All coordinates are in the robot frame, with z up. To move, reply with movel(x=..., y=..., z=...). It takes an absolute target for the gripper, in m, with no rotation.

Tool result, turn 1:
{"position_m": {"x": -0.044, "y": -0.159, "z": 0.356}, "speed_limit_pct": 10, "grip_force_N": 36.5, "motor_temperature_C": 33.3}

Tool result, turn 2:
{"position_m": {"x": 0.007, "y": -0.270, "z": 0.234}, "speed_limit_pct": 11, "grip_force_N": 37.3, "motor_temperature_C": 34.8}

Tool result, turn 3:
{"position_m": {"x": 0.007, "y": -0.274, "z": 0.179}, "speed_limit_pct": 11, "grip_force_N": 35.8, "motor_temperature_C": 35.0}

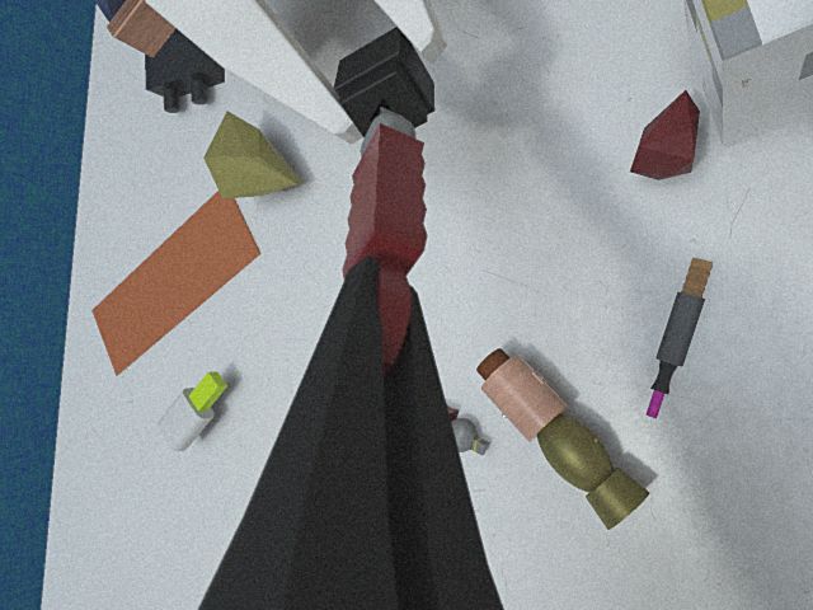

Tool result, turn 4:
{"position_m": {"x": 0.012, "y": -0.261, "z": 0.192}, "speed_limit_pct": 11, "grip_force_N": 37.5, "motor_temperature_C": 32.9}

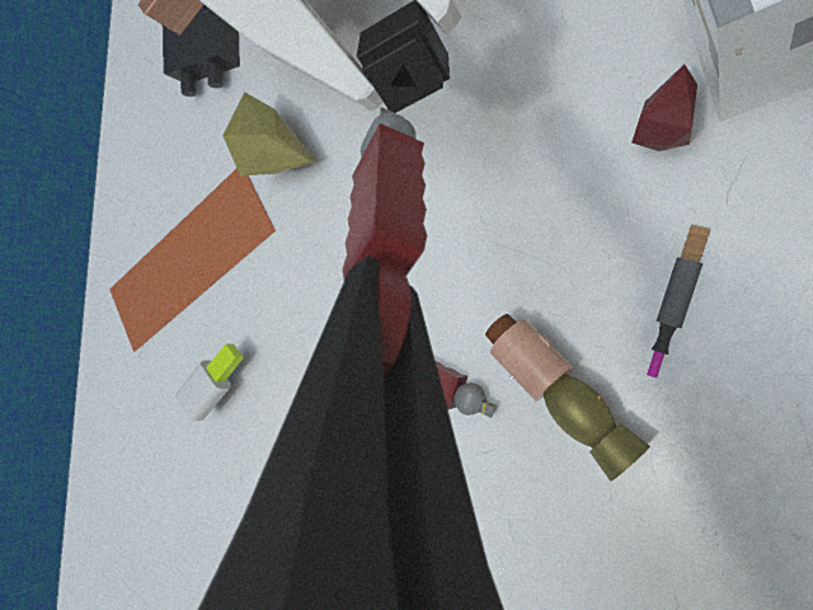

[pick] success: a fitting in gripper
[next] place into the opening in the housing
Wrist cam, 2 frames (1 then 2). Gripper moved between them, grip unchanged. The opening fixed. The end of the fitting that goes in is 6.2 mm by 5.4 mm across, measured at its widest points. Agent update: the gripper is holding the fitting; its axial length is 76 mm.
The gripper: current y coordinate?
-0.261
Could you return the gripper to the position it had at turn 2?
movel(x=0.007, y=-0.270, z=0.234)
